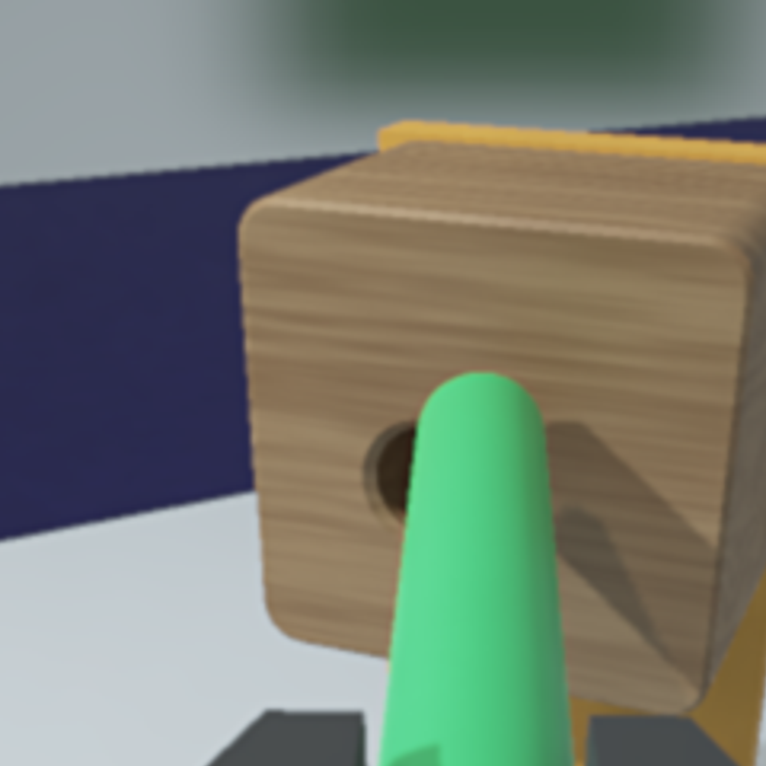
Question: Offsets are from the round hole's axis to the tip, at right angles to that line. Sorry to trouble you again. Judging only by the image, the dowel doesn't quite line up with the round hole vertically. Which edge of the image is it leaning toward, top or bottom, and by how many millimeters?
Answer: Top, 9.9 mm
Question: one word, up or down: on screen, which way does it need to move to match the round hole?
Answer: down
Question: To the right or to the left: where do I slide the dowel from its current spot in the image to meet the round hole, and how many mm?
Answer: To the left, 8.9 mm
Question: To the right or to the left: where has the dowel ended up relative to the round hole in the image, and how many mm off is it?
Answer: To the right, 8.9 mm
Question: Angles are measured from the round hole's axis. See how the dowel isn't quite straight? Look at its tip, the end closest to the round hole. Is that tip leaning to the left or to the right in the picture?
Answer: Left
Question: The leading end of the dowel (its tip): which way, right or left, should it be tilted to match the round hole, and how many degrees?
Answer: Right, 20.0°
